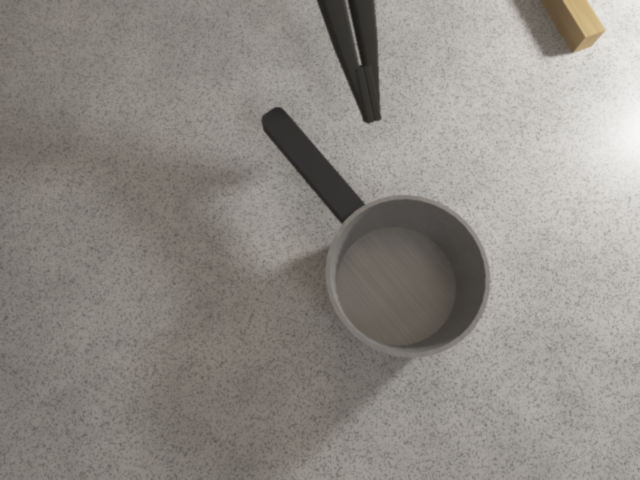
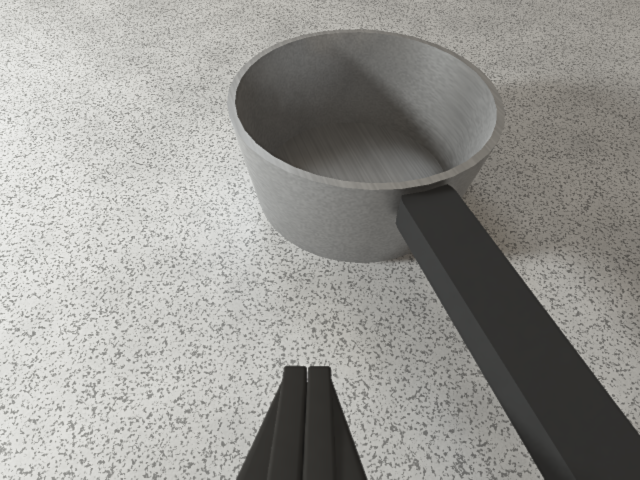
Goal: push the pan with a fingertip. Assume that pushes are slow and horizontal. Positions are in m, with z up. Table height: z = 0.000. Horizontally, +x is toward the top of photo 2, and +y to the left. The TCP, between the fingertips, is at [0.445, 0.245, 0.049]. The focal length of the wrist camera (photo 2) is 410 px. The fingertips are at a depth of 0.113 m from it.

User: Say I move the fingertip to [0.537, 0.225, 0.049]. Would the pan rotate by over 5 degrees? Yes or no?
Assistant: No

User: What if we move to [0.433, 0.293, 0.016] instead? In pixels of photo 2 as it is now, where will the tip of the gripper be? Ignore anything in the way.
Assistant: [159, 459]

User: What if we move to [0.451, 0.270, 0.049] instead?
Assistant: [222, 368]

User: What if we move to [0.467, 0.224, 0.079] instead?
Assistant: [392, 262]

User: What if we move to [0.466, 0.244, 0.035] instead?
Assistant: [312, 339]

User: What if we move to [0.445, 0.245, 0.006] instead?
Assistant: [308, 427]

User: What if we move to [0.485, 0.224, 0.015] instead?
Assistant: [363, 315]

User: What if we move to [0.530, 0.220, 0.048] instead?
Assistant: [373, 178]
